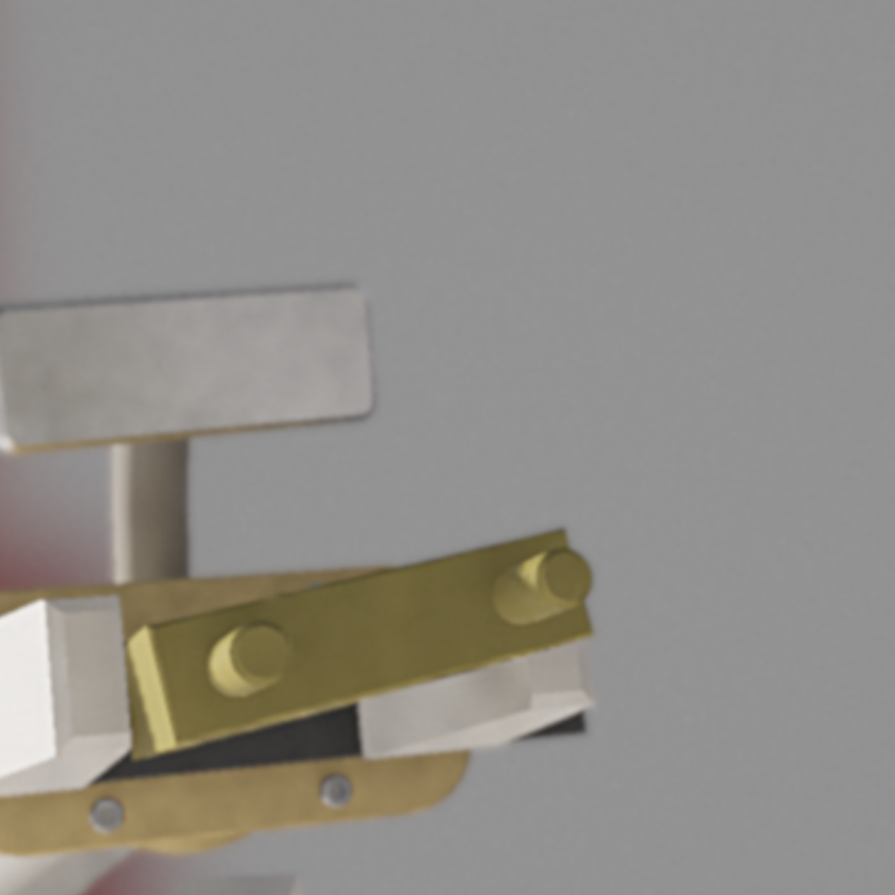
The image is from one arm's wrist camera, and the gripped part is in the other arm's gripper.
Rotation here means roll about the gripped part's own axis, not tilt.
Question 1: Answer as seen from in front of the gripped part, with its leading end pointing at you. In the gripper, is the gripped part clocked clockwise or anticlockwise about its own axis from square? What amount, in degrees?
Anticlockwise, 9°

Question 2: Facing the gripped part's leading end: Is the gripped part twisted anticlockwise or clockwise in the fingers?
Anticlockwise

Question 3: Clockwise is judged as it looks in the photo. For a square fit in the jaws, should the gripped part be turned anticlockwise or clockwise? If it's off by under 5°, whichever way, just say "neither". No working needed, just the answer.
Clockwise
